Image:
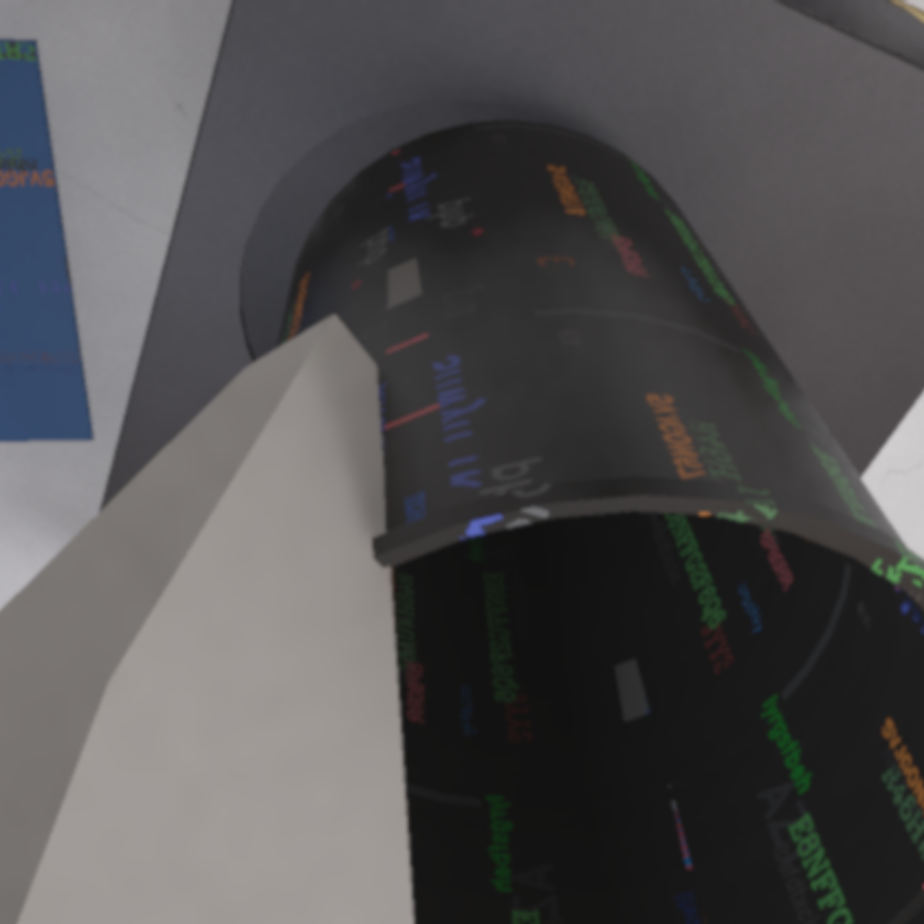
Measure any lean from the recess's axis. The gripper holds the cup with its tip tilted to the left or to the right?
The tip is tilted to the left.

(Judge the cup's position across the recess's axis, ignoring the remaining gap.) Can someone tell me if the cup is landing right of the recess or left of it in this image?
It's landing right of it.

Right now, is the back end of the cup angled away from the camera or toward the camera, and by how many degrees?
Toward the camera, 2 degrees

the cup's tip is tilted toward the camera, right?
no

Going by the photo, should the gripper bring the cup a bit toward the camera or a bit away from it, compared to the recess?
A bit away from the camera, 3 mm.

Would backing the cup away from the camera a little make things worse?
No
